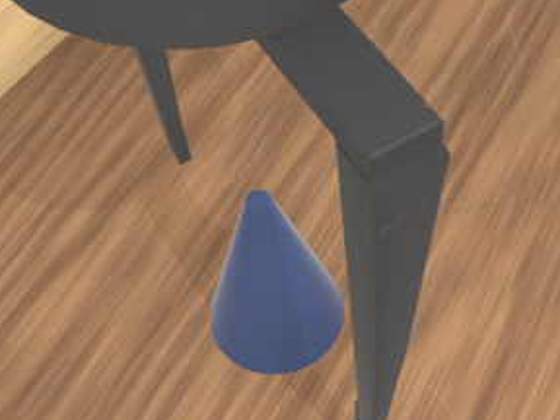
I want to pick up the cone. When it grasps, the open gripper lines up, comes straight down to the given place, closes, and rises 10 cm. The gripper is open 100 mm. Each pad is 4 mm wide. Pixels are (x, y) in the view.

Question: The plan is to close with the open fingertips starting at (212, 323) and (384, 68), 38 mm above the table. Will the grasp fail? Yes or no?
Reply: No
